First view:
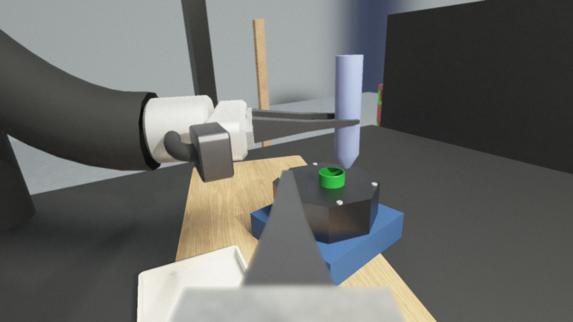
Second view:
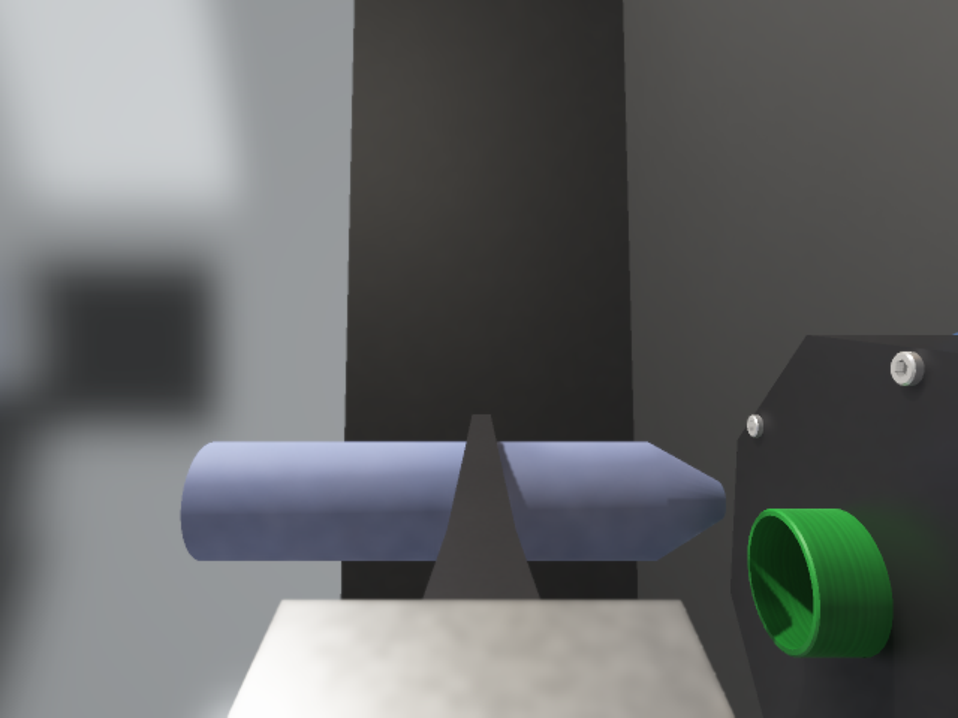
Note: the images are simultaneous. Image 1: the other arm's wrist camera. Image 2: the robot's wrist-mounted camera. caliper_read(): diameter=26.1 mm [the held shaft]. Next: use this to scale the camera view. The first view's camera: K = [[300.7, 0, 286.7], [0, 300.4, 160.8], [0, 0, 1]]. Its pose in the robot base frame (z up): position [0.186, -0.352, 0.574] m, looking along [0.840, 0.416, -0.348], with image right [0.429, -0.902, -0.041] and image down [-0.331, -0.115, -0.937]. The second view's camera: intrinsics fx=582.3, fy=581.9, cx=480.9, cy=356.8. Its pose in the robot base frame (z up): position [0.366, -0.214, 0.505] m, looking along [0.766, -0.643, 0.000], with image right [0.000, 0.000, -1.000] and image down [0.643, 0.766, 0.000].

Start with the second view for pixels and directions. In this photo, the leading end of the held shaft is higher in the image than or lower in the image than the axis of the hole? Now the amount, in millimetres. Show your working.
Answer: Leading end at (718, 500), hole at (778, 579)
Gap along the axis ≈ 9.0 mm
Pushed straight in, it lands at (757, 500)
Its miss has a component of 80.4 px up in the image
Scale that way ≈ 4.82 px/mm
Offset = 80.4 / 4.82 = 16.7 mm
=> higher, 16.7 mm
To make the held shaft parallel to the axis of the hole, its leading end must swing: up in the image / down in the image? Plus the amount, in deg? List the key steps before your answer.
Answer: Leading end at (718, 500)
50 mm back along its center line: (498, 500)
If it were straight, that would be at (498, 500)
The difference has a component of 0.0 px up in the image
At about 4.52 px/mm, that's 0.0 / 4.52 = 0.0 mm
Its back end leans asin(0.0 / 50) = 0° that way
=> 0°
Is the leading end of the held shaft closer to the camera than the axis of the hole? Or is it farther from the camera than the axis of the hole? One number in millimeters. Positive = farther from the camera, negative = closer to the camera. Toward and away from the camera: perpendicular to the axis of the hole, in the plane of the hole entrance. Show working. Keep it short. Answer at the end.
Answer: The second view: leading end at (718, 500), hole at (778, 579)
The first view: leading end at (346, 167), hole at (331, 171)
Let g be the gap along the axis, d the offset away from the second view's camera, and s the offset downward in the second view
s ≈ -16.7 mm
In the second view it looks 9.5 mm out along the axis: 0.9 g + 0.43 d + 0.03 s = 9.5
In the first view it looks 15.5 mm across the axis (right is positive): 0.64 d - 0.77 s = 15.5
Solving: g = 9.1 mm, d = 4.1 mm
=> 4.1
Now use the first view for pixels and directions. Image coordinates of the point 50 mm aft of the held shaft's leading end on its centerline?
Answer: (347, 122)
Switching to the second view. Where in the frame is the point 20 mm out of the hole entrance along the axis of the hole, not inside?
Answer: (683, 579)
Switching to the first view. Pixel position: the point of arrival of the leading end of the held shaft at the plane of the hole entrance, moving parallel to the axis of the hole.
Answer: (345, 174)
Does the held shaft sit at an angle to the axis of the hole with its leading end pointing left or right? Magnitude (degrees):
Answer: 0°
